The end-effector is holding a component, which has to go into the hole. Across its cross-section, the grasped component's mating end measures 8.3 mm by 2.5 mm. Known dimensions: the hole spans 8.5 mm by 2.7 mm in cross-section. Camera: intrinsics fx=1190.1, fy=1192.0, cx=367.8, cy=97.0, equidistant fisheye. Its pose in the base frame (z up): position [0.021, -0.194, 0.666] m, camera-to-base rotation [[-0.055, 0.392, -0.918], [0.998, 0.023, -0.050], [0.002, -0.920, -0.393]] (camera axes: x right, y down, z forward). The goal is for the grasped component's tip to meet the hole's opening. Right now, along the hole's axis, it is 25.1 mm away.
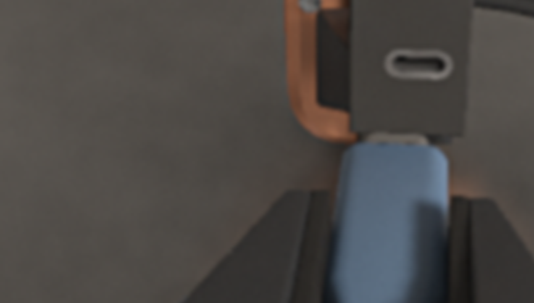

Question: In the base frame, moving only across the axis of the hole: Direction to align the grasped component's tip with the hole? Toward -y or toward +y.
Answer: +y
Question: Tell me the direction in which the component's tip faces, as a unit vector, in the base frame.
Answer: [-1.00, 0.00, 0.07]
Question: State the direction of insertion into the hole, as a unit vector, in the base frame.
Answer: [-1.00, 0.00, 0.06]
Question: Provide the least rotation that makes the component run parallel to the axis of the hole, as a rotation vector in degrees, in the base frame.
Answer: [0, 0, 0]
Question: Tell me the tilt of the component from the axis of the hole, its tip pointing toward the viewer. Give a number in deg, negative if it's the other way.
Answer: 0
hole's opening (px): (418, 64)
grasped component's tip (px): (396, 141)
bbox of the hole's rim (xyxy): [391, 55, 445, 73]
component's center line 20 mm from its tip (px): (390, 221)
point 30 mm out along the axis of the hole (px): (414, 161)
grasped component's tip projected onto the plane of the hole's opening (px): (402, 62)
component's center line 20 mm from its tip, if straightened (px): (390, 221)
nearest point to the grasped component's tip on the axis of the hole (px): (415, 143)
